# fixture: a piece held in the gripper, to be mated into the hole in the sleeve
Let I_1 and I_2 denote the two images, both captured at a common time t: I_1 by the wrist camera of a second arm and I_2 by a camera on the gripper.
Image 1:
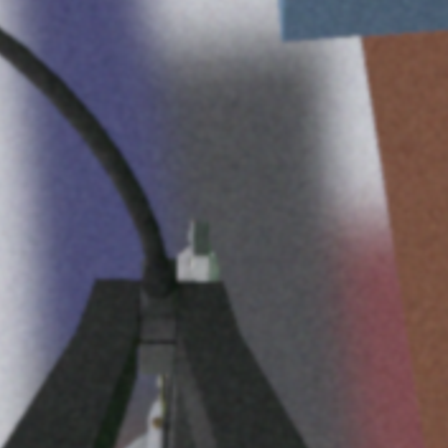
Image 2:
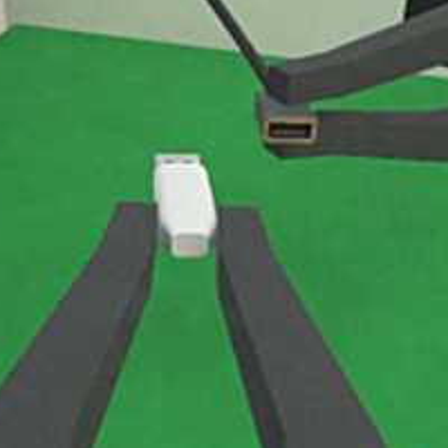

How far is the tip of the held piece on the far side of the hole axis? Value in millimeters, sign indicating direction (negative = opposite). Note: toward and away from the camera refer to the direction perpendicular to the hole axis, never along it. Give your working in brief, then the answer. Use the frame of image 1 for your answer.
Image 1: leading end at (200, 237), hole at (158, 345)
Image 2: leading end at (176, 161), hole at (289, 130)
Let g be the gap along the axis, d the offset away from image 1's camera, and s the offset to the right in image 1
s ≈ 8.6 mm
In image 1 it looks -26.8 mm out along the axis: 0.52 g - 0.85 d + 0.04 s = -26.8
In image 2 it looks -32.9 mm across the axis (right is positive): -0.92 d - 0.38 s = -32.9
Solving: g = 0.4 mm, d = 32.2 mm
Answer: 32.2

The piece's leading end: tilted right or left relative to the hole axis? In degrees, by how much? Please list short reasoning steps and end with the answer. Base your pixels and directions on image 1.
Leading end at (200, 237)
10 mm back along its center line: (198, 263)
If it were straight, that would be at (198, 261)
The difference has a component of 0.1 px left
At about 3.88 px/mm, that's 0.1 / 3.88 = 0.0 mm
Its back end leans asin(0.0 / 10) = 0° that way
Answer: 0°

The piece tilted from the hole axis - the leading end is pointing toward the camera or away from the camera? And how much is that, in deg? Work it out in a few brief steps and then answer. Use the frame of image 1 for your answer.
Leading end at (200, 237)
10 mm back along its center line: (198, 263)
If it were straight, that would be at (198, 261)
The difference has a component of 1.7 px toward the camera
At about 3.09 px/mm, that's 1.7 / 3.09 = 0.6 mm
Its back end leans asin(0.6 / 10) = 3° that way, so its leading end points away from the camera
Answer: Away, 3°

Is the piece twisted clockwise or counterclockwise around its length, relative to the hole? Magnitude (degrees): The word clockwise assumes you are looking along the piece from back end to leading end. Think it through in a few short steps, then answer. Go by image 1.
Across its leading end, its midline runs from (191, 237) to (209, 237)
Matched to the hole, that would run from (191, 237) to (209, 237)
So it's rolled about 0°
Answer: 0°
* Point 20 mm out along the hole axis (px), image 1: (157, 389)
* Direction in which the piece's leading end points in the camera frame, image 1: [0.01, -0.71, -0.70]
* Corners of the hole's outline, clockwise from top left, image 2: (268, 122), (312, 123), (310, 139), (267, 138)
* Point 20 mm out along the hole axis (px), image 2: (301, 160)
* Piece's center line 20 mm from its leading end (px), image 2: (181, 193)
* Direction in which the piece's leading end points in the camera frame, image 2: [-0.07, -0.36, 0.93]
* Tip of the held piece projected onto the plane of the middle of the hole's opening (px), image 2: (176, 160)
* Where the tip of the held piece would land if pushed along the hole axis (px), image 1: (200, 236)

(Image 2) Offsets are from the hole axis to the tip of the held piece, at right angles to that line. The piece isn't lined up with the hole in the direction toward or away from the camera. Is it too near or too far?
Too far

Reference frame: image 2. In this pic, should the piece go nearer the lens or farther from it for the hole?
Nearer
